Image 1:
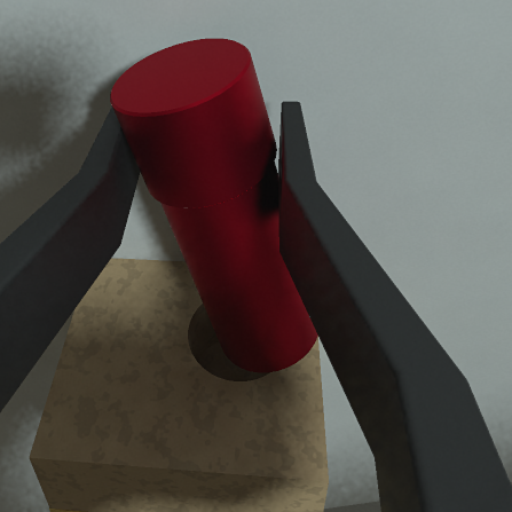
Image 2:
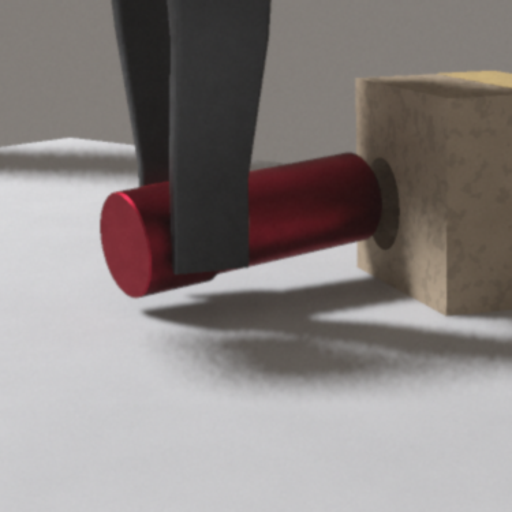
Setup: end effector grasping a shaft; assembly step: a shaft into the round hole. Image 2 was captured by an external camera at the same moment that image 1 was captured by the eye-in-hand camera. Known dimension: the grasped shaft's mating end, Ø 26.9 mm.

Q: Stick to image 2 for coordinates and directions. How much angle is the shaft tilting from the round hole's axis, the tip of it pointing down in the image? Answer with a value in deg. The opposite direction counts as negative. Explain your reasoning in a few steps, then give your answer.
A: Tip at (358, 195)
50 mm back along its center line: (215, 226)
If it were straight, that would be at (196, 207)
The difference has a component of 19.6 px down in the image
At about 3.5 px/mm, that's 19.6 / 3.5 = 5.6 mm
Its back end leans asin(5.6 / 50) = 6° that way, so its tip points up in the image
So: -6
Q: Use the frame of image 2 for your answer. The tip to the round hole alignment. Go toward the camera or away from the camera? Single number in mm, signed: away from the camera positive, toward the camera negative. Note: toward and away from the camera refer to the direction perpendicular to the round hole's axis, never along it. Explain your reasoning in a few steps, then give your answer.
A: Image 2: tip at (358, 195), round hole at (382, 204)
Image 1: tip at (270, 329), round hole at (238, 333)
Let g be the gap along the axis, d the offset away from image 2's camera, and s the offset downward in image 2
s ≈ -2.9 mm
In image 2 it looks 7.0 mm out along the axis: 0.93 g + 0.36 d = 7.0
In image 1 it looks 8.3 mm across the axis (right is positive): 0.99 d - 0.14 s = 8.3
Solving: g = 4.4 mm, d = 8.0 mm
So: -8.0
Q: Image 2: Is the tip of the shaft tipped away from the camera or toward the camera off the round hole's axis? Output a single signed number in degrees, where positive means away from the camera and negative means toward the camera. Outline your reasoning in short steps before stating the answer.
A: If it were straight, the shaft would be seen about 70° from end-on
It's seen about 56° from end-on
Its back end leans 70 - 56 = 14° toward the camera, so its tip points away from the camera
So: +14
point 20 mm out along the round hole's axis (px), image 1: (238, 285)
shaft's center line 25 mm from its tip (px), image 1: (246, 262)
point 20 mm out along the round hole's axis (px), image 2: (318, 208)
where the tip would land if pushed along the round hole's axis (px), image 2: (371, 194)
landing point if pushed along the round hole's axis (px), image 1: (269, 339)
